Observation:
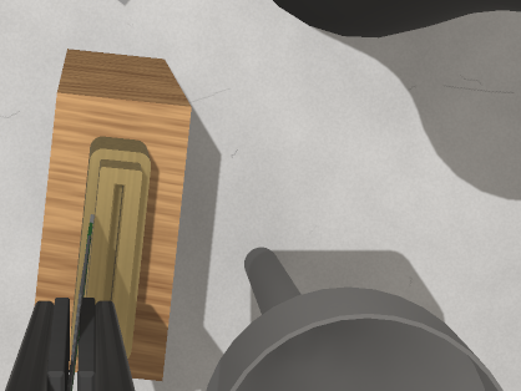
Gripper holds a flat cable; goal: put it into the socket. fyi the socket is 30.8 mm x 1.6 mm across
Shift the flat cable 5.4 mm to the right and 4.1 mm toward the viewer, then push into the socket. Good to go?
Not yet. Tilt the flat cable's tail end 3° to the right, pivoting on its leading end. Then make that move, and push it straight in.
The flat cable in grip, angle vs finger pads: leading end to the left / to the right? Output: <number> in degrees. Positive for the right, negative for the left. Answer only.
3
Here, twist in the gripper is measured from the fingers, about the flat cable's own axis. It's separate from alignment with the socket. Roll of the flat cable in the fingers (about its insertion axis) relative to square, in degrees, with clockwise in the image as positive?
7°
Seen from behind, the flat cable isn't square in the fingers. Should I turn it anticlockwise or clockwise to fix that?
anticlockwise
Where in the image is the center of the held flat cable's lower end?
[82, 294]
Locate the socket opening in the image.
[111, 266]
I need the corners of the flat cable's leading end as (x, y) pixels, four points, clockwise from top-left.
[90, 217], [93, 217], [75, 370], [71, 370]
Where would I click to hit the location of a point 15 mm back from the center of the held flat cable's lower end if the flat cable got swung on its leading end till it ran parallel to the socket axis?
[81, 337]
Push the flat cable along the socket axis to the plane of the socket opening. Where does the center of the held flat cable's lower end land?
[82, 288]
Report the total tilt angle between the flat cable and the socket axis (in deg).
3
